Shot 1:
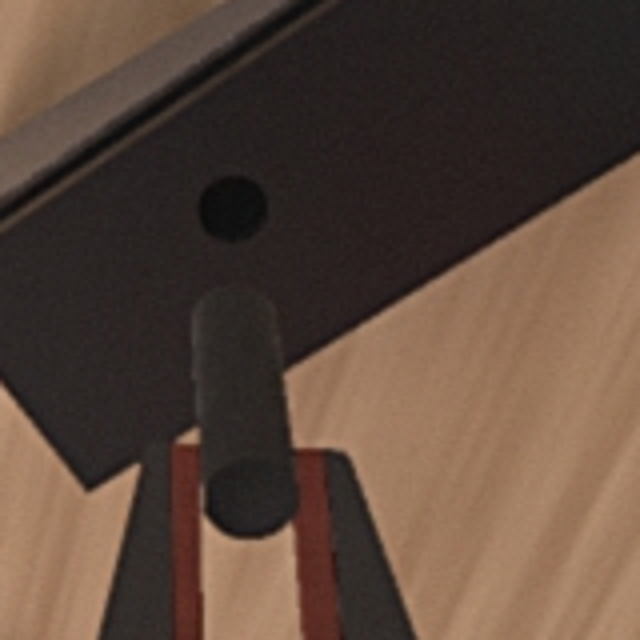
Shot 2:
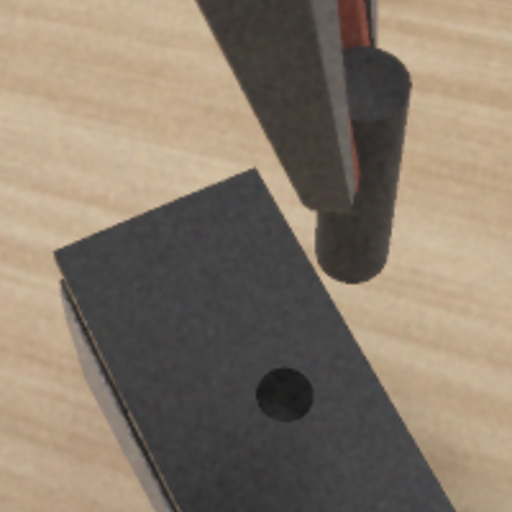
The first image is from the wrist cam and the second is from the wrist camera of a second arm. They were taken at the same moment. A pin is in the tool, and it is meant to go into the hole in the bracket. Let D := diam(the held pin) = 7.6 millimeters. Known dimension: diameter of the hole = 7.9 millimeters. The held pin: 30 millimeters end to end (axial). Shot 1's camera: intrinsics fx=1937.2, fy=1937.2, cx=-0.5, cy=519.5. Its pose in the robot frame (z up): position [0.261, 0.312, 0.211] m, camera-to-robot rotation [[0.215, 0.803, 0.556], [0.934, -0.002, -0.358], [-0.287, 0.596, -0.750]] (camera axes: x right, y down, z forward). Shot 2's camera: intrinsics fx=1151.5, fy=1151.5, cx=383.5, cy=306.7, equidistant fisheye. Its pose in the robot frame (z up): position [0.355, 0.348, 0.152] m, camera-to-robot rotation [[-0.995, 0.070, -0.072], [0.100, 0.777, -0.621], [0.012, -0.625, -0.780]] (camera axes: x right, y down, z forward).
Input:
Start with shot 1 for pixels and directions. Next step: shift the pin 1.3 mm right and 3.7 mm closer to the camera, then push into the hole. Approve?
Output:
Not yet. That move goes the wrong way. Tilt the pin's back end 6 deg closer to the camera, pivoting on its tip. Shift the pin 1.3 mm right and 3.7 mm farther from the camera. Then guide it straight in.
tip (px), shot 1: [234, 320]
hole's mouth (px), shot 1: [232, 209]
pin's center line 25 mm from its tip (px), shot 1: [248, 468]
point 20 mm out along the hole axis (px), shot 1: [242, 275]
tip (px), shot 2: [351, 251]
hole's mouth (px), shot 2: [285, 394]
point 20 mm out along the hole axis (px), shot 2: [298, 338]
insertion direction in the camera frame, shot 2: [-0.16, 0.41, 0.90]
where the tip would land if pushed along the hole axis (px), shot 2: [312, 385]
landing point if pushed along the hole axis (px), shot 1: [216, 178]
